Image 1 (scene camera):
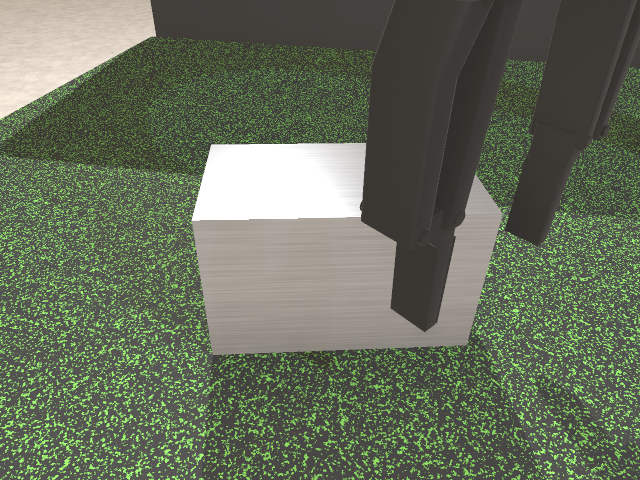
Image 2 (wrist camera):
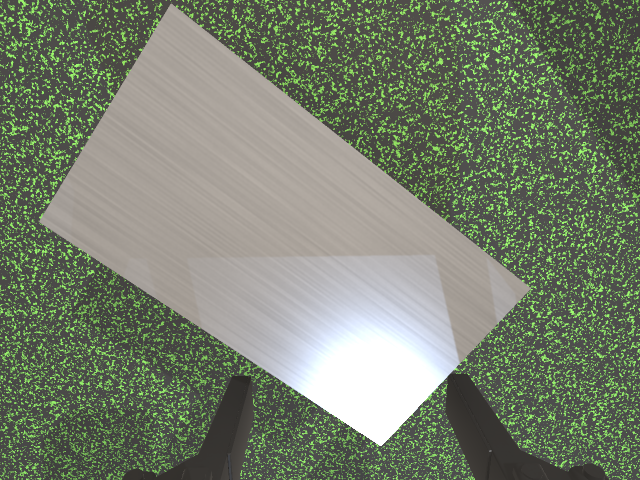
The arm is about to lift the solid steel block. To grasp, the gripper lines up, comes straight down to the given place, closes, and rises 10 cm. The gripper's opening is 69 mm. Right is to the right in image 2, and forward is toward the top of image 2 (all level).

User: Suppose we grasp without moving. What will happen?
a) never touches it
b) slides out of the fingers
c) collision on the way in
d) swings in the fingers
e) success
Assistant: b
